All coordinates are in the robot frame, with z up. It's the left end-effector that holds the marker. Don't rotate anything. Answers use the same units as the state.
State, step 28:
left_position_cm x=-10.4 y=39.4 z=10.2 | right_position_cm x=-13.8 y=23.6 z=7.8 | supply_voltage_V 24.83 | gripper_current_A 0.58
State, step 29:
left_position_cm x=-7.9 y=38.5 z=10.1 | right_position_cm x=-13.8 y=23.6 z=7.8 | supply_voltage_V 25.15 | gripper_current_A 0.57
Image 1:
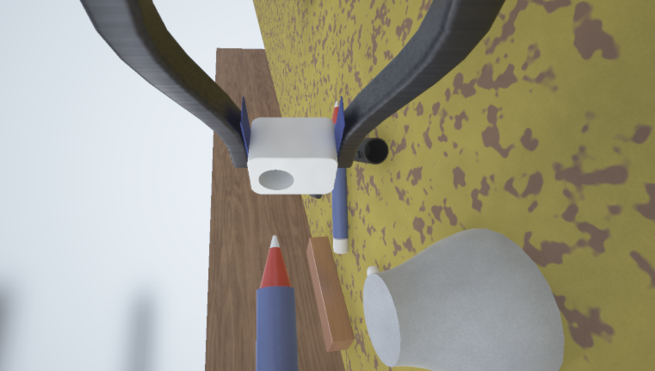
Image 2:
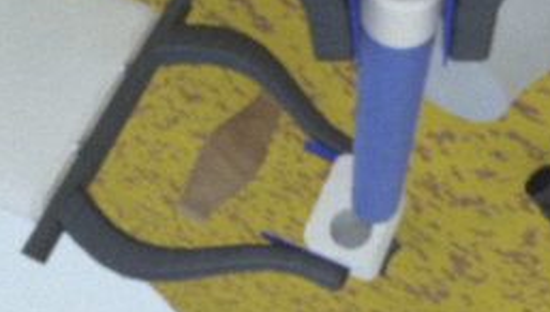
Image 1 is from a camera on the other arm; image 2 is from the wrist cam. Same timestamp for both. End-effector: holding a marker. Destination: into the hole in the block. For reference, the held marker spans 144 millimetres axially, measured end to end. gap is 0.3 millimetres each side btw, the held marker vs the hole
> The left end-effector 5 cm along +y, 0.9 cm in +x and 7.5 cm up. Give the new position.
x=-7.0 y=43.5 z=17.6
